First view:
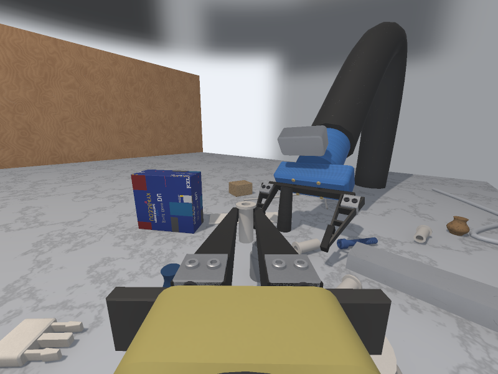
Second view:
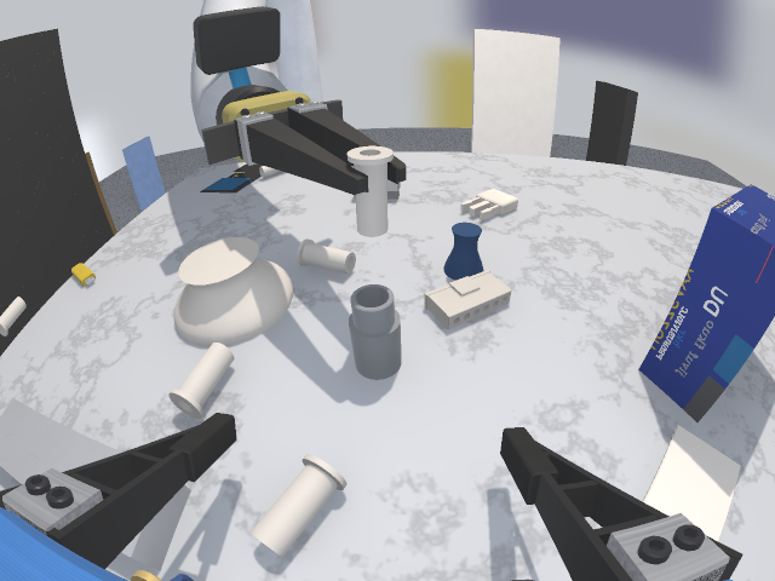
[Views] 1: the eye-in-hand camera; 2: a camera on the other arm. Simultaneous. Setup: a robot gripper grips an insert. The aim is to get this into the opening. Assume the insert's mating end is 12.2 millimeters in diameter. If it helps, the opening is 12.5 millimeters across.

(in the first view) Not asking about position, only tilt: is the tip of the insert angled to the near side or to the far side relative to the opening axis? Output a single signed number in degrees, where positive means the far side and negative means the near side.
-3
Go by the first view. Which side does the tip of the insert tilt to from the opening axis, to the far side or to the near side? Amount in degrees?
3 degrees to the near side
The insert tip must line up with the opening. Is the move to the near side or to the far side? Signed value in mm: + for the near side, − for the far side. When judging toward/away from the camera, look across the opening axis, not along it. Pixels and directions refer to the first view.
-20.1
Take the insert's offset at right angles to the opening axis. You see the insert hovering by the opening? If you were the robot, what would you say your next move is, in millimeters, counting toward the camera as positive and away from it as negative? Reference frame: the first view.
-20.1 mm
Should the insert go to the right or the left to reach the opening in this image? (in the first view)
The right
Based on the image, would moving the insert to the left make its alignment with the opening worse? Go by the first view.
Yes
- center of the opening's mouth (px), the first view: [260, 243]
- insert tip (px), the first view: [246, 240]
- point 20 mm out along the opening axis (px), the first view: [261, 224]
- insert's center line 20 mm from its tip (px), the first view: [246, 217]
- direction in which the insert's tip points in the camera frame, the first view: [0.01, 0.98, 0.22]
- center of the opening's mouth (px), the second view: [372, 296]
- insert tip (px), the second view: [372, 229]
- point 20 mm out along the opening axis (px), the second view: [367, 249]
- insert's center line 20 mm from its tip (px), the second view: [371, 182]
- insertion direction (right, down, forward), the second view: [0.05, 0.79, 0.61]
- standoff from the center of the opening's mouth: 15.1 mm
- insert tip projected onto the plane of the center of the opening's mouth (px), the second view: [374, 261]
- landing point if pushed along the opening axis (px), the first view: [245, 255]
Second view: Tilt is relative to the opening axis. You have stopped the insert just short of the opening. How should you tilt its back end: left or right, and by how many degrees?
Left, 2°
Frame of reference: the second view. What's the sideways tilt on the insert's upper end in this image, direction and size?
Right, 2°
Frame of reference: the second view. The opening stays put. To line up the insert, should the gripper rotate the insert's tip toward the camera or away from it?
Rotate the tip 2° toward the camera.
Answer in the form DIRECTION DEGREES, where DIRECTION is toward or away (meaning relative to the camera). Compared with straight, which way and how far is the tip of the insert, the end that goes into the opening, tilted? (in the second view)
away 2
